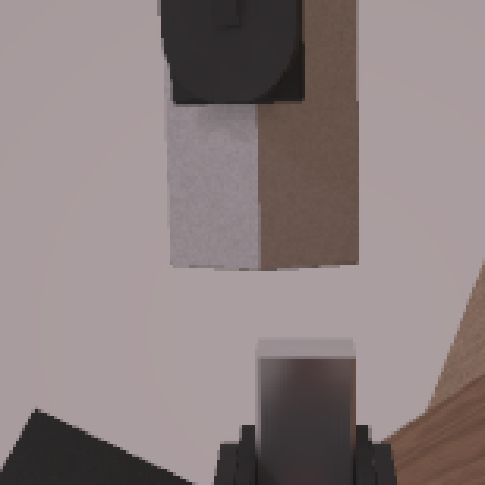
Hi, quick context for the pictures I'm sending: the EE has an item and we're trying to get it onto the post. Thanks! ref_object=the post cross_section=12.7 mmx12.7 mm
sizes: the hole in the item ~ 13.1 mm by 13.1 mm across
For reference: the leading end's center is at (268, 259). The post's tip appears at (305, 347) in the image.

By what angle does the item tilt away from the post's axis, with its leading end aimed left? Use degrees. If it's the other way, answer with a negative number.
-1

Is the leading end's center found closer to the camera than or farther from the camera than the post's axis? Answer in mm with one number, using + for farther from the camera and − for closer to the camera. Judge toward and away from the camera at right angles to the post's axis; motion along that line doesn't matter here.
2.2

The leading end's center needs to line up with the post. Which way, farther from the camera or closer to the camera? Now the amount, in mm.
2.2 mm closer

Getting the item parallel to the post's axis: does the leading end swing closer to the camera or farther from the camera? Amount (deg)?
1 deg farther

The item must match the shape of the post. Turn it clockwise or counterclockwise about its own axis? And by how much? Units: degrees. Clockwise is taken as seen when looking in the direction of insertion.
2 deg counterclockwise

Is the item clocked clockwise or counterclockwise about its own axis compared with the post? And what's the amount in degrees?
2 deg clockwise
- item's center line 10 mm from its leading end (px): (266, 181)
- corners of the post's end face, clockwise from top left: (258, 337), (352, 337), (356, 357), (254, 357)
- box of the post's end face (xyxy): [254, 337, 356, 357]
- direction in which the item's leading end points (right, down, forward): [0.01, 0.98, 0.18]

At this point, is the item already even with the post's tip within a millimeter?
no
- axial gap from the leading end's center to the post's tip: 11.2 mm
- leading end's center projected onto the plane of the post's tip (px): (268, 344)
